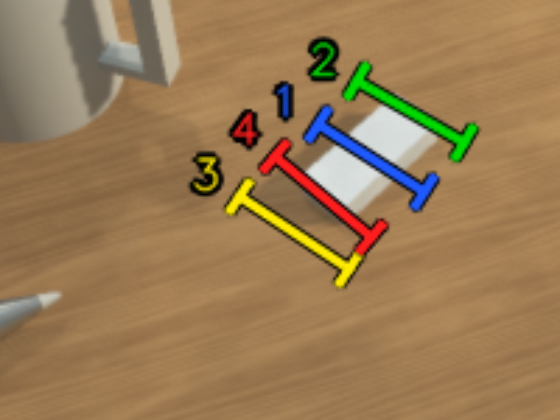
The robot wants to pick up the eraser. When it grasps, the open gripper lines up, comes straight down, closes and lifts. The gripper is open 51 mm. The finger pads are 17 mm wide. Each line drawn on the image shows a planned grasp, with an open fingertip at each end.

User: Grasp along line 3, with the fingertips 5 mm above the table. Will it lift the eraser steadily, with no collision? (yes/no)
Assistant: no
